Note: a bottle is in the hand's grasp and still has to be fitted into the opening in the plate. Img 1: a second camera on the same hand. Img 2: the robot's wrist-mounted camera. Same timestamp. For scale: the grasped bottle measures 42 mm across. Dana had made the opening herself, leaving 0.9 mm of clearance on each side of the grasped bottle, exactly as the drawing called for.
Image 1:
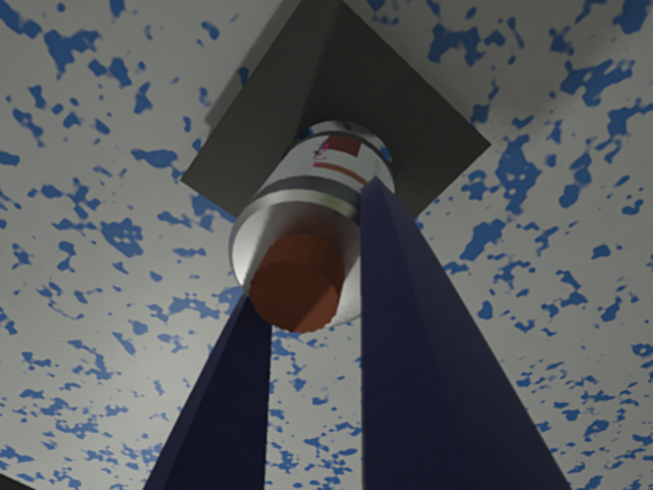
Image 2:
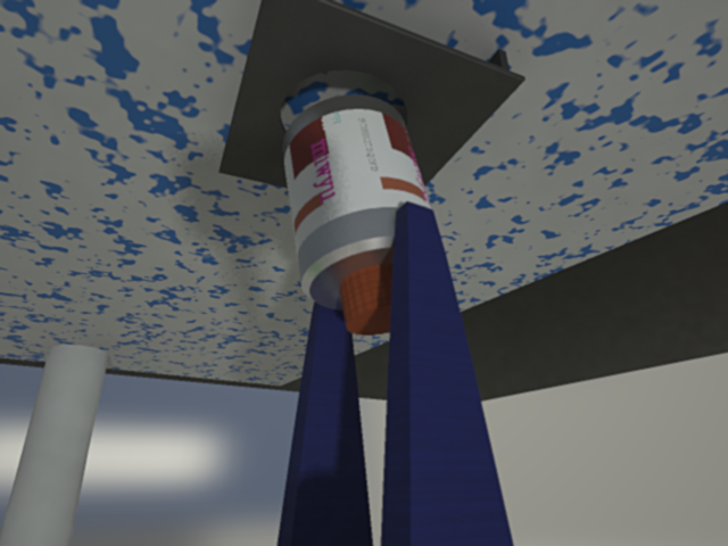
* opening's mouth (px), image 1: (336, 178)
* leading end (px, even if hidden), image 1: (336, 186)
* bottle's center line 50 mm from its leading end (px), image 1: (308, 260)
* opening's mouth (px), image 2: (344, 121)
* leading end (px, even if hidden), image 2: (344, 140)
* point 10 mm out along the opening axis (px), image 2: (344, 144)
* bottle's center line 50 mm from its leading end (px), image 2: (372, 268)
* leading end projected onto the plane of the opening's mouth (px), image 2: (344, 122)
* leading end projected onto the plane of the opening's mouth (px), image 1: (336, 178)

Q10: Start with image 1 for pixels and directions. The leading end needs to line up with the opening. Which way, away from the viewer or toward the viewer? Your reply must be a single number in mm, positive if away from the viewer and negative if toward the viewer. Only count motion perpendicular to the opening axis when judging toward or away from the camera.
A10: 0.2

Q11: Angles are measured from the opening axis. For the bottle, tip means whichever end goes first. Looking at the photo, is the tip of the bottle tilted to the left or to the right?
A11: To the right.

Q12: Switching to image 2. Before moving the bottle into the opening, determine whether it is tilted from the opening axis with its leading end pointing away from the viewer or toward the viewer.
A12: away
